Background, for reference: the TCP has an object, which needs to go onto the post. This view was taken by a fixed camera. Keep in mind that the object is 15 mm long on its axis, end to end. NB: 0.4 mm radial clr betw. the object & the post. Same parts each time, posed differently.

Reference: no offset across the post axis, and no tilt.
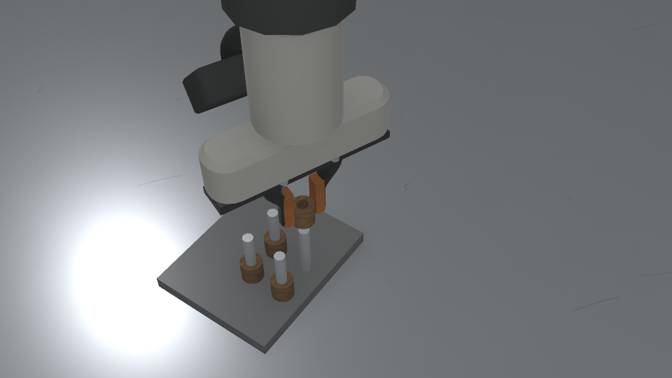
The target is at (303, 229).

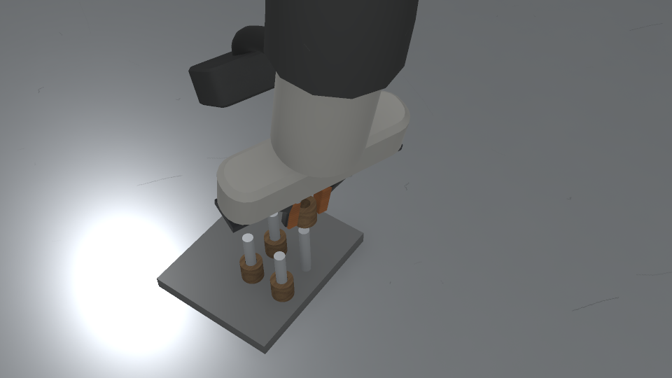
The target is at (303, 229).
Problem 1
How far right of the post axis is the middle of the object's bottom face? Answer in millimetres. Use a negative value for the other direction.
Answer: 1.1

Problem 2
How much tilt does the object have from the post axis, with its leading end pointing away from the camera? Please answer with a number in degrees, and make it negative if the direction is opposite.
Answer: 0

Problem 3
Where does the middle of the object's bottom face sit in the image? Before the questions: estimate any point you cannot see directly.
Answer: (305, 219)

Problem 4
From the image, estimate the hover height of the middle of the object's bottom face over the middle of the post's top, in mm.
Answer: 11.9

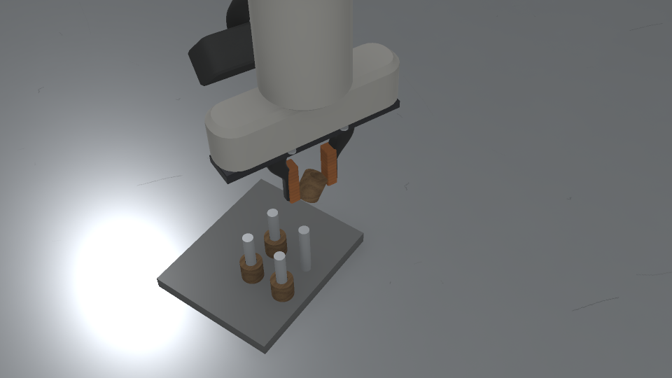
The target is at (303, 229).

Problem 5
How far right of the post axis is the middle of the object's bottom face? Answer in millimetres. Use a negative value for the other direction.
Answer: 2.8

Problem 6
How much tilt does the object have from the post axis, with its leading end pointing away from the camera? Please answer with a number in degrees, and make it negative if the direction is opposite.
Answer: -17

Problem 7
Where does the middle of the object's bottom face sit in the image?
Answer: (306, 195)

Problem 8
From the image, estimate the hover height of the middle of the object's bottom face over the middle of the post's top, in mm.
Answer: 28.7

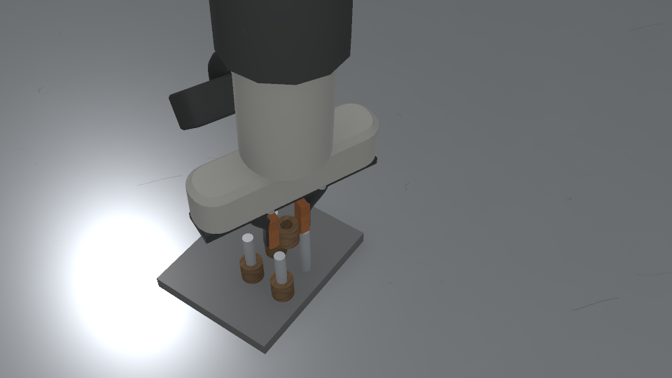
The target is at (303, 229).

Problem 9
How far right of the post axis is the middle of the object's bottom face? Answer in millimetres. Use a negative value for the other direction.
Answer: -10.5

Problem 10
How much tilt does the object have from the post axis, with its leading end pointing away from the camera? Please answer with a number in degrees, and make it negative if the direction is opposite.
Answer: 0

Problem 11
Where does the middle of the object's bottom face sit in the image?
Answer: (287, 239)

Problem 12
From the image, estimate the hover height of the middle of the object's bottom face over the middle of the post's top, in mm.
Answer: 0.2

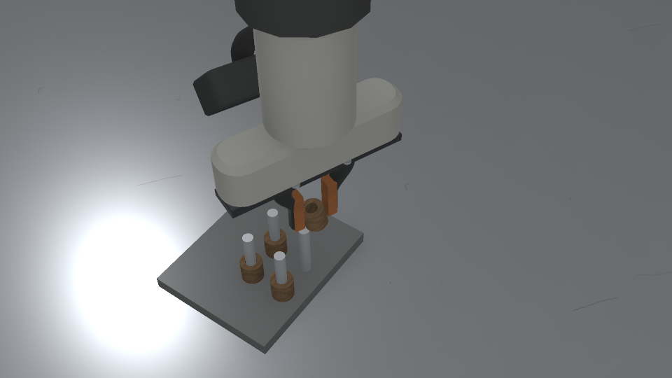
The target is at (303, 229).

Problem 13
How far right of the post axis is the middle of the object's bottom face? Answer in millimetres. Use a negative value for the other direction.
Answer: 8.1

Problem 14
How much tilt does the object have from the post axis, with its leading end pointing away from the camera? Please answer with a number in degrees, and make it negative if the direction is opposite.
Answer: 5

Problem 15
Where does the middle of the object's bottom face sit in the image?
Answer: (316, 221)

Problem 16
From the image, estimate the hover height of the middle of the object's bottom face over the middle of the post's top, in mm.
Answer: 10.1

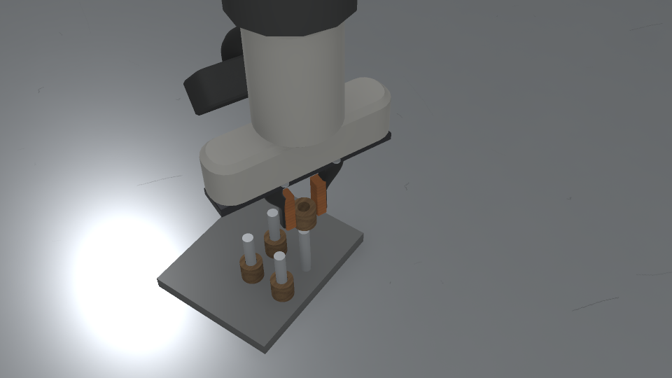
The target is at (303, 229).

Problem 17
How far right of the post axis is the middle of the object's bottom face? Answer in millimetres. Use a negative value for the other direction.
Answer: 0.9

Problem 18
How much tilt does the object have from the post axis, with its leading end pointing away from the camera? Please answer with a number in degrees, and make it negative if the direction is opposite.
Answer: 3

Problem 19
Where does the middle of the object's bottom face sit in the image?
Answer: (304, 221)

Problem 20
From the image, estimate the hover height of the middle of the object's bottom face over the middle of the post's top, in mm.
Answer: 9.5

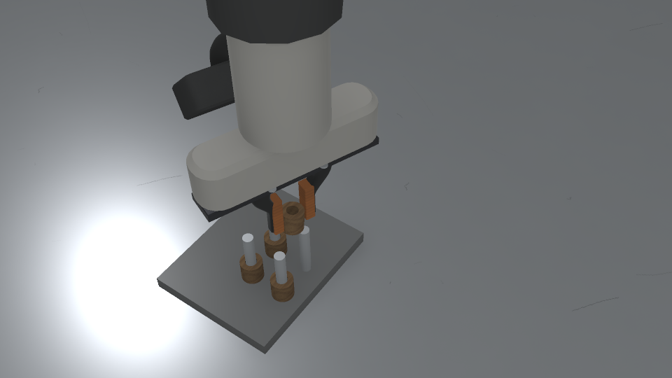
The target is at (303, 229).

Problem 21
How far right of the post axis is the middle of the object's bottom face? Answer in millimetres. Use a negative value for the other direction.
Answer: -7.2

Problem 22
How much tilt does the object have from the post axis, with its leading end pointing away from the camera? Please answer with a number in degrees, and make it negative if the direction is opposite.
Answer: -2

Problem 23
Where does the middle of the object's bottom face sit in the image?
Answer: (292, 226)

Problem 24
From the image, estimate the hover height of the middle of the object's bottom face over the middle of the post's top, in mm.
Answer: 6.8

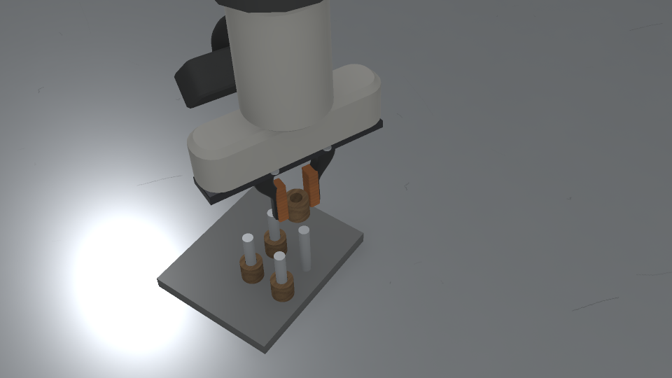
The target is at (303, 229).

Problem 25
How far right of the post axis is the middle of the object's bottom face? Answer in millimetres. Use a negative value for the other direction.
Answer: -3.0

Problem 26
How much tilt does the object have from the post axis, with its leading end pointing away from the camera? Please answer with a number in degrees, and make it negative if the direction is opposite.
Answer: 1

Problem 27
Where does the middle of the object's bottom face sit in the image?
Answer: (298, 213)

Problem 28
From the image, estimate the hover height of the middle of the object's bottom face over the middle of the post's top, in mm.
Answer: 17.5
